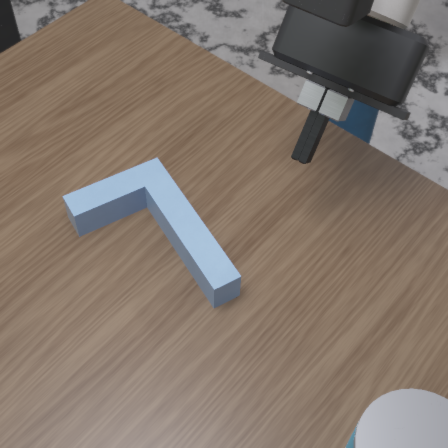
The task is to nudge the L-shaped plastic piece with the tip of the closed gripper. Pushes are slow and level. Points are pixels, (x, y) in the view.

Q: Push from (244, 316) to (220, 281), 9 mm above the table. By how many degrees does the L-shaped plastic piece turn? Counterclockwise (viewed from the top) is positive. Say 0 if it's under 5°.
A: 0
